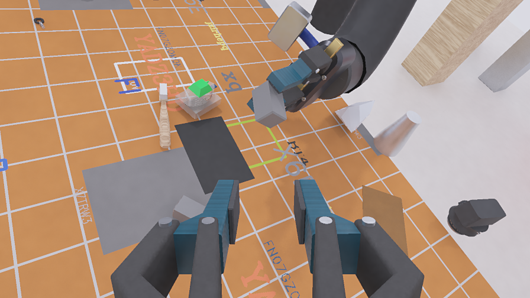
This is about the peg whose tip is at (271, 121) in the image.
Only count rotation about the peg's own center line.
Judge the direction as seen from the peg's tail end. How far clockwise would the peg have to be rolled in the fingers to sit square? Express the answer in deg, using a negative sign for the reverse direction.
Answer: 15

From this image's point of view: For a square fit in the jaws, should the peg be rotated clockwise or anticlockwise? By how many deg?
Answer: 15° anticlockwise

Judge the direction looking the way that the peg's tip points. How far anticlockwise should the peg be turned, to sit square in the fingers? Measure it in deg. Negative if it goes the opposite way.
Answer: -15

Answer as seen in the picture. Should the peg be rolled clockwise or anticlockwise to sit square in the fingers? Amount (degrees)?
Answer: 15° anticlockwise
